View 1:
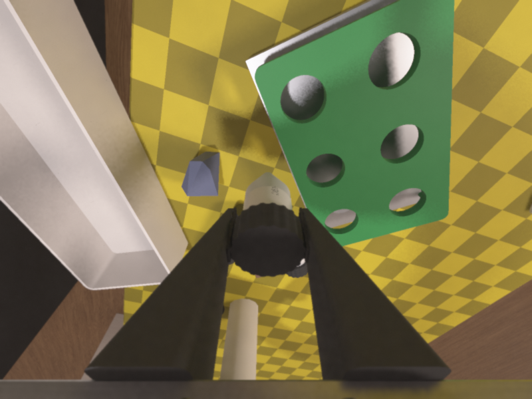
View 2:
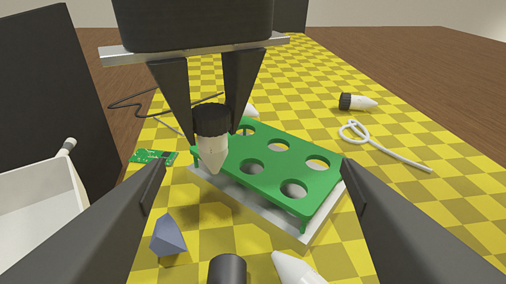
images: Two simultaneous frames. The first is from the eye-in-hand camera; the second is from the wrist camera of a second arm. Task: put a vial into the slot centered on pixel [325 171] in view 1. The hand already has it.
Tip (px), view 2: (215, 172)
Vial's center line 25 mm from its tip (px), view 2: (213, 151)
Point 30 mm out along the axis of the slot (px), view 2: (252, 142)
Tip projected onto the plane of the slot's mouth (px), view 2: (215, 178)
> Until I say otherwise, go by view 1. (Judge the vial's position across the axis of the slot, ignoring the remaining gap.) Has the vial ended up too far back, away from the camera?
No
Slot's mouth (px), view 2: (251, 166)
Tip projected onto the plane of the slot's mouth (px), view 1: (267, 170)
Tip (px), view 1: (267, 176)
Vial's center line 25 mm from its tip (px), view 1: (267, 198)
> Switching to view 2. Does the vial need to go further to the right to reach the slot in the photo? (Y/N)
Y
